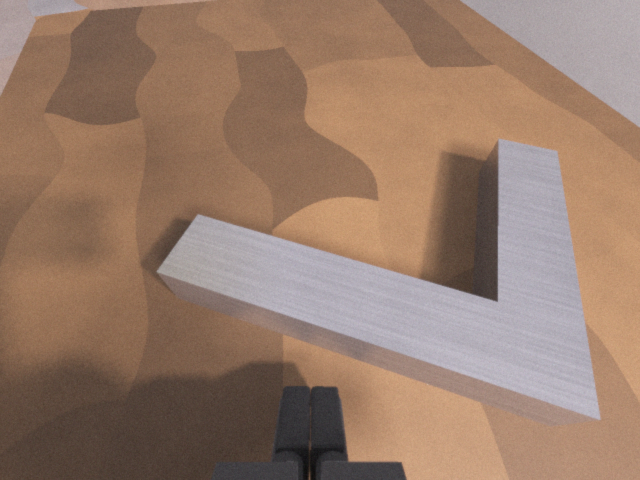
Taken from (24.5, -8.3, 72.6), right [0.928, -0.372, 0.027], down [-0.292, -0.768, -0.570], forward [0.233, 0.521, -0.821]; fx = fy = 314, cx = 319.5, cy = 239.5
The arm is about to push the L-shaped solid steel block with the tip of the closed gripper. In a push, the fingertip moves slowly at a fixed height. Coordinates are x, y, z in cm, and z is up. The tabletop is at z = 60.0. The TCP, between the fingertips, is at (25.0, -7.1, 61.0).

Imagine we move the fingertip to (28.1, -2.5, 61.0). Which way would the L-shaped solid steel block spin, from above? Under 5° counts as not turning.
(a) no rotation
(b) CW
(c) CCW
b

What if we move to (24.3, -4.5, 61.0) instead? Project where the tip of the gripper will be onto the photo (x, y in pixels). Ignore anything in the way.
(267, 341)

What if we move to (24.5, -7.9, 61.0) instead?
(305, 441)
